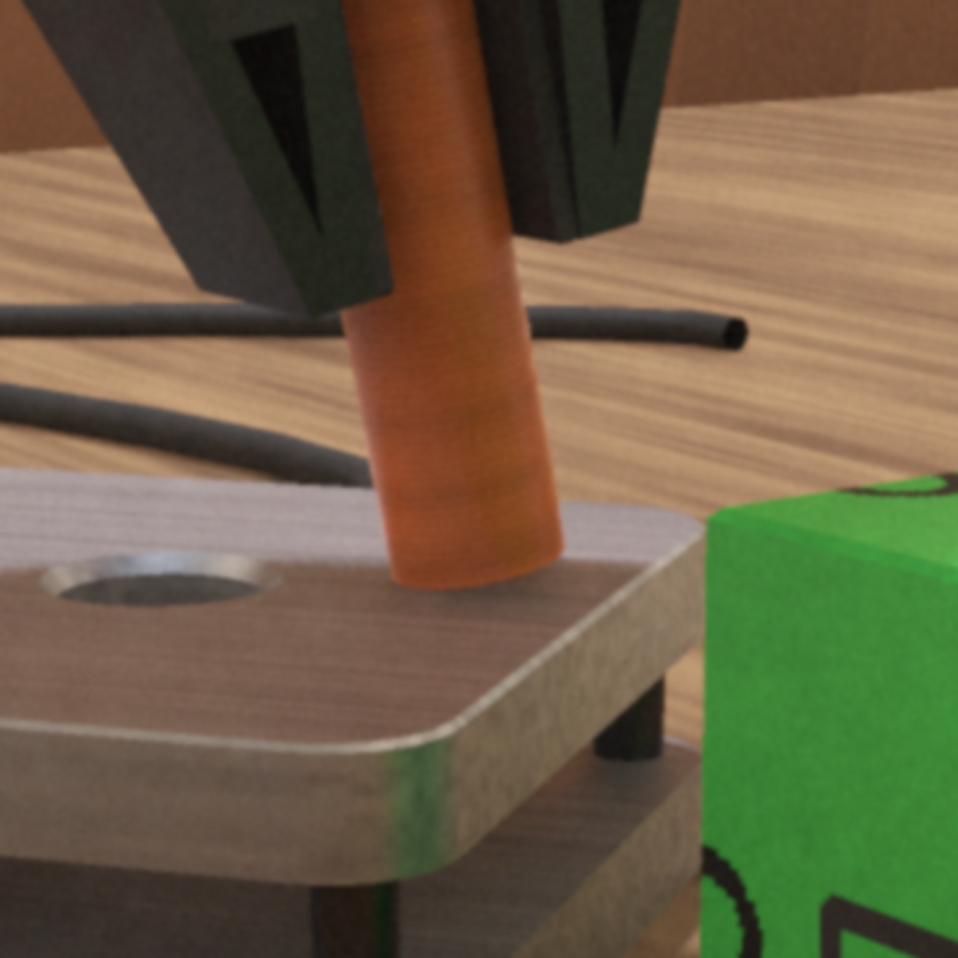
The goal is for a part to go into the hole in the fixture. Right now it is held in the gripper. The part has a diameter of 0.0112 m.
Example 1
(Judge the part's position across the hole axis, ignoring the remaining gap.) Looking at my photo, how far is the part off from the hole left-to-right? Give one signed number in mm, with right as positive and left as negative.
+20.1 mm

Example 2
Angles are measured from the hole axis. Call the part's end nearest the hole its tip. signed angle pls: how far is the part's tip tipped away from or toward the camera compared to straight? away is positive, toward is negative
+3.8°

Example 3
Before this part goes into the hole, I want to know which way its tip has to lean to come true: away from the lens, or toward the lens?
Toward the lens

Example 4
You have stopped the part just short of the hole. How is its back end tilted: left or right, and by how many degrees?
Left, 9.9°

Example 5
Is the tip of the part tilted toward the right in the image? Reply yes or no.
yes

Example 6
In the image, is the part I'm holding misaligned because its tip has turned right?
Yes

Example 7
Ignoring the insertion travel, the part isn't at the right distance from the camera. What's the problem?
It's too close to the camera.

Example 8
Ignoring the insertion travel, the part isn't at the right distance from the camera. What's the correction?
Move it farther from the camera.

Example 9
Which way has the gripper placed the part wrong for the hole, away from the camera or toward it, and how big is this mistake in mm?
Toward the camera, 1.2 mm.
